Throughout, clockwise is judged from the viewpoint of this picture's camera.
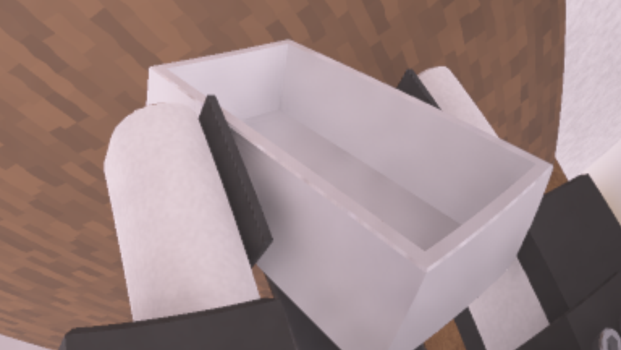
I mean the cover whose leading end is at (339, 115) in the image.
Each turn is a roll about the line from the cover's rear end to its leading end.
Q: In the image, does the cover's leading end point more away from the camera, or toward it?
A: Toward
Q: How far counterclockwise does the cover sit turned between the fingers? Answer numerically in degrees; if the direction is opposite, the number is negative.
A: 11
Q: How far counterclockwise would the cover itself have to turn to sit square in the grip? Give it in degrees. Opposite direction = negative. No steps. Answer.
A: -11
